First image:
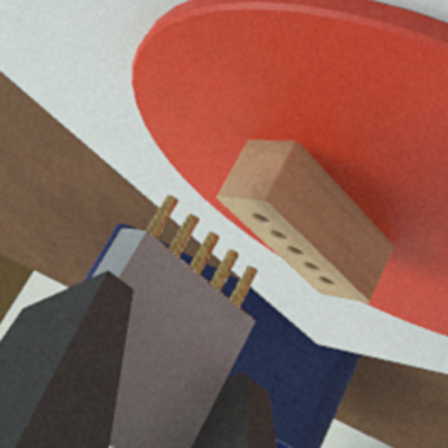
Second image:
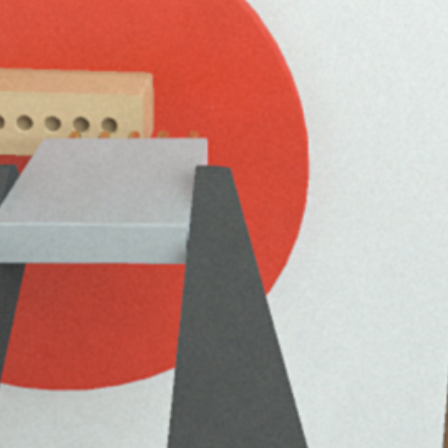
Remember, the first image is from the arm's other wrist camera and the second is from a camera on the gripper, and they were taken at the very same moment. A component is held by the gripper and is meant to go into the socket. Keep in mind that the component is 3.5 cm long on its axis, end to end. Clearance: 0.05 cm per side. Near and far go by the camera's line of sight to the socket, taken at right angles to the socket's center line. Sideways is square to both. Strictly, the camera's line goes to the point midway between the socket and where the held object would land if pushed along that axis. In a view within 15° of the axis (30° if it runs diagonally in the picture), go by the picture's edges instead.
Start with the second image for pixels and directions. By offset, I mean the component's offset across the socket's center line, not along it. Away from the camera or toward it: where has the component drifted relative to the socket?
Toward it
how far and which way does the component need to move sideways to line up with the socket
13.5 mm left
